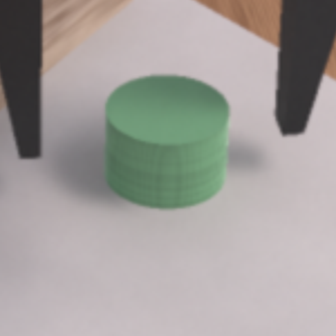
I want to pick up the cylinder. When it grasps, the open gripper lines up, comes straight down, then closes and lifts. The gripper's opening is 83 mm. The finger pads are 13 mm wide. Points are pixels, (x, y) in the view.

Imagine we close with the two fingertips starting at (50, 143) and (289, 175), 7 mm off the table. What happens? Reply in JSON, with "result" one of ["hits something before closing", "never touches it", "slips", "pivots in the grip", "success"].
{"result": "success"}
